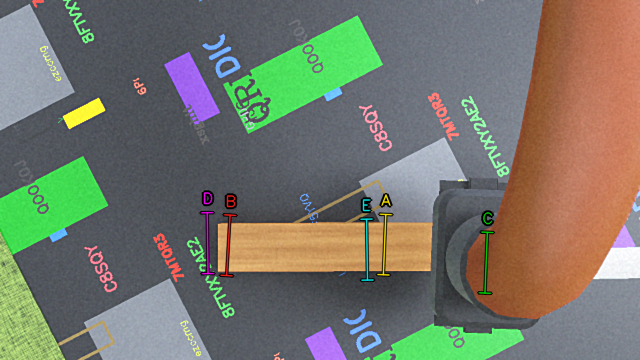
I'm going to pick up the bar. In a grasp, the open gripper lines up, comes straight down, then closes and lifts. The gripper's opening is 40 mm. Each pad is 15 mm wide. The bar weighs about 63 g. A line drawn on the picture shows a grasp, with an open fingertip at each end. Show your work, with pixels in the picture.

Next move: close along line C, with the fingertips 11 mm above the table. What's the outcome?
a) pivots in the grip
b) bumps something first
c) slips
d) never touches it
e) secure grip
Open fingertips: (484, 293) and (487, 232)
Way in: clear.
Between the pads: nothing. They close 9 mm to the side of it.
Answer: d
